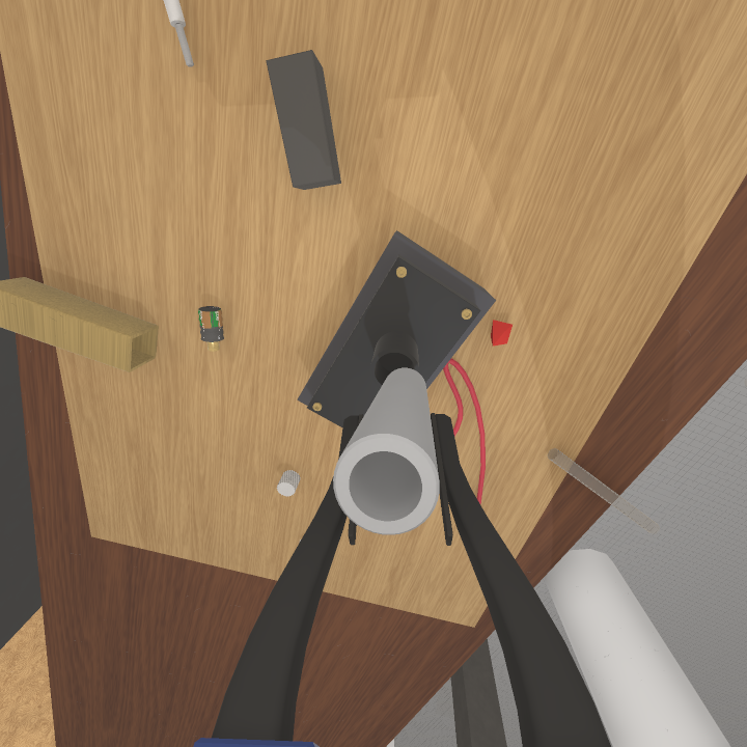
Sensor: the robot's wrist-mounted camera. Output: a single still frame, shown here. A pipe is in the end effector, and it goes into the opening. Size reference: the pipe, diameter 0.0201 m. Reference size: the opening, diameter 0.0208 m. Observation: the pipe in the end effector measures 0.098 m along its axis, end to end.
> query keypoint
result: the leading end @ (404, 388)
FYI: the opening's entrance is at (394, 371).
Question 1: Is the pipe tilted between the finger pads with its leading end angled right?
yes
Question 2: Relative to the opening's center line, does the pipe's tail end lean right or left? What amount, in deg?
left, 2°
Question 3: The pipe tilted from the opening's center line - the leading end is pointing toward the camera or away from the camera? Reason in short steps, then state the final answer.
Leading end at (404, 388)
50 mm back along its center line: (399, 417)
If it were straight, that would be at (403, 457)
The difference has a component of 35.7 px toward the camera
At about 2.51 px/mm, that's 35.7 / 2.51 = 14.2 mm
Its tail end leans asin(14.2 / 50) = 16° that way, so its leading end points away from the camera
Answer: away
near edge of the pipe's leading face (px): (406, 367)
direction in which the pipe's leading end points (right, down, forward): [0.12, -0.13, 0.98]
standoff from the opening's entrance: 14.9 mm
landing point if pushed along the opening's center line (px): (405, 375)
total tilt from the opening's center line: 17°
